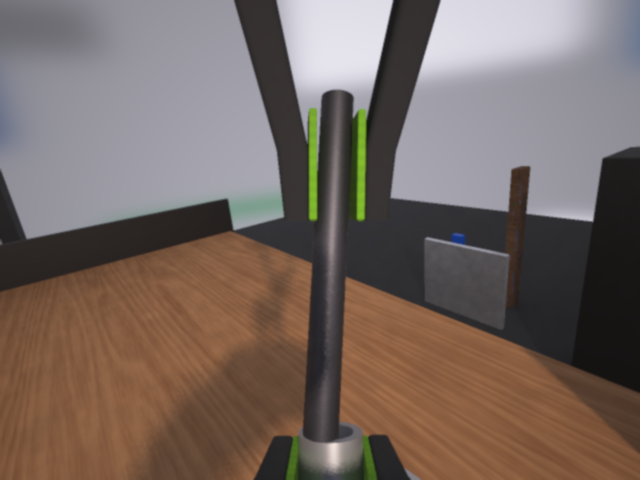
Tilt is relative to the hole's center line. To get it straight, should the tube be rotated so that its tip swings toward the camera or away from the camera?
Toward the camera

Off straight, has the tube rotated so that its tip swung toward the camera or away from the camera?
Away from the camera

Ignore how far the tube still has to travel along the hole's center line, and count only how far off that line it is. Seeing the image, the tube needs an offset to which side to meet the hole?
The right

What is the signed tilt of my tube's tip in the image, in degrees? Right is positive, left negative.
-4°

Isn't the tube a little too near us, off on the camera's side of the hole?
Yes
